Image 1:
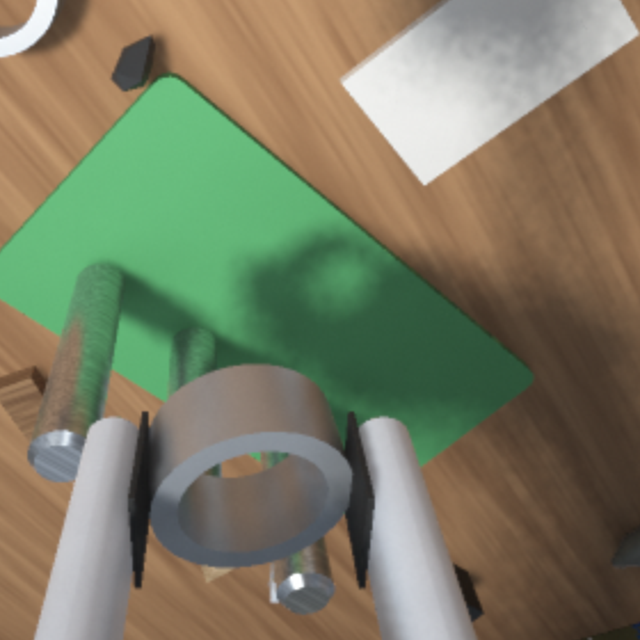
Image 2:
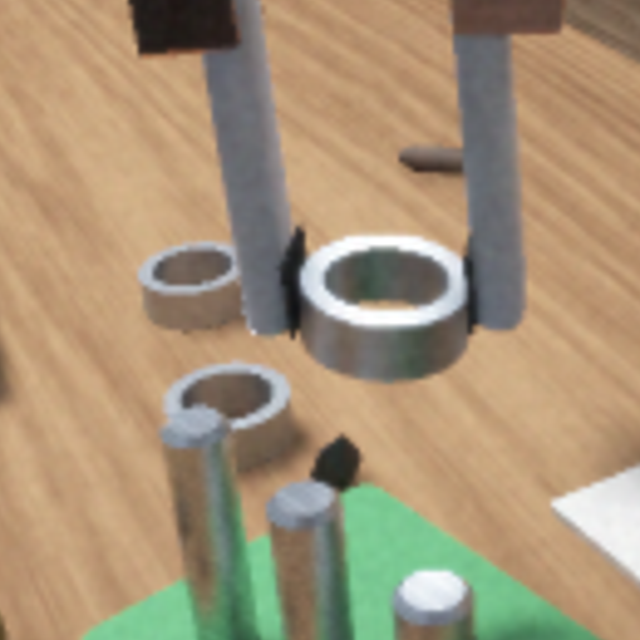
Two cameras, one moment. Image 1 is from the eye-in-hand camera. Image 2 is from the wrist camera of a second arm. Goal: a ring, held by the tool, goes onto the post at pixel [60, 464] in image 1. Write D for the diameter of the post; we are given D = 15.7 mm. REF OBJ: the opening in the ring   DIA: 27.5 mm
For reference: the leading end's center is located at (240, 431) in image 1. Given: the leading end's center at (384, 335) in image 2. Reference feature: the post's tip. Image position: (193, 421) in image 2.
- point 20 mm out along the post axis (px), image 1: (40, 556)
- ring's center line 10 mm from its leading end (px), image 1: (249, 478)
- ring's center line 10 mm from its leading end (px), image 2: (386, 297)
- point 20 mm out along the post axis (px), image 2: (181, 343)
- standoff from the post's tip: 10.8 mm
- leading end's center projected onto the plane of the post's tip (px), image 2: (387, 376)
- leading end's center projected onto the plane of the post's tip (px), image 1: (237, 389)
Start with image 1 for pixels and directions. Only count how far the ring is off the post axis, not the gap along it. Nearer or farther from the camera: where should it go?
farther
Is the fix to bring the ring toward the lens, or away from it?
Away from the lens, 24.2 mm.
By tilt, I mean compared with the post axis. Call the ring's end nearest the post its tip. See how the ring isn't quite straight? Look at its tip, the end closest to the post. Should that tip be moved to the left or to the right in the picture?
Right
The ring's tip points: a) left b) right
a
